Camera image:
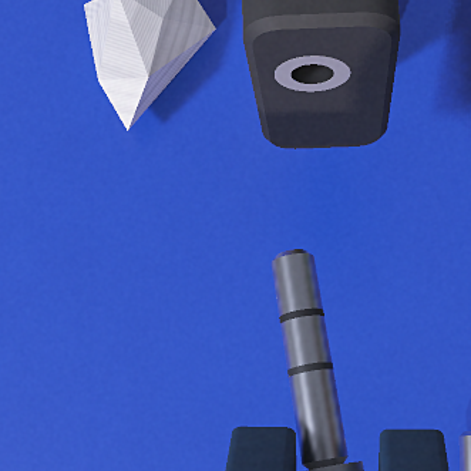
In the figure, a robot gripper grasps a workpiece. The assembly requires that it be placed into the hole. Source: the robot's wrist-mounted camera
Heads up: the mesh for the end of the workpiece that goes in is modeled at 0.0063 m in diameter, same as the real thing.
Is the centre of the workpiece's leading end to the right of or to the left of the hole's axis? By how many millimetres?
4.0 mm left

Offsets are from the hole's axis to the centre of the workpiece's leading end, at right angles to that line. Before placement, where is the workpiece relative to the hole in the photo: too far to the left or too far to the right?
It's too far to the left.
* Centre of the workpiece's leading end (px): (291, 253)
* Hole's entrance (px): (312, 74)
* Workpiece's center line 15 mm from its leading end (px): (308, 356)
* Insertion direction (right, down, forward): [-0.04, -0.94, 0.34]
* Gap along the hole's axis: 29.0 mm
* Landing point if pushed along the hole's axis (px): (286, 75)
